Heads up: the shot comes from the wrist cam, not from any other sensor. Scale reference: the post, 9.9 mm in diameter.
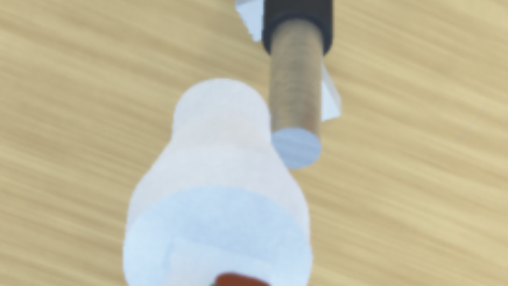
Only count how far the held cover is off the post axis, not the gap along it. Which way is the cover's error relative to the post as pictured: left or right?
Left

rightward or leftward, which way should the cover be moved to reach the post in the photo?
rightward

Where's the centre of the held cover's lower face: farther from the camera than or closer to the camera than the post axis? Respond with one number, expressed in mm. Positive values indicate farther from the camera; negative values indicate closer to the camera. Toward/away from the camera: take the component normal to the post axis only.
-10

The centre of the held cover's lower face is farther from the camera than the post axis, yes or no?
no

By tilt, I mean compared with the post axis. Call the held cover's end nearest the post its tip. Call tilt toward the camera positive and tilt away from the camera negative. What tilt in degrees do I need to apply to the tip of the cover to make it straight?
+11°
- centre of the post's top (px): [293, 148]
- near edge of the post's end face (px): [295, 127]
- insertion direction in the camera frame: [0.04, -0.78, 0.63]
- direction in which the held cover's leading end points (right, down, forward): [0.00, -0.65, 0.76]
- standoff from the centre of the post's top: 4 mm
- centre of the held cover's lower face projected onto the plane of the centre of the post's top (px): [223, 102]
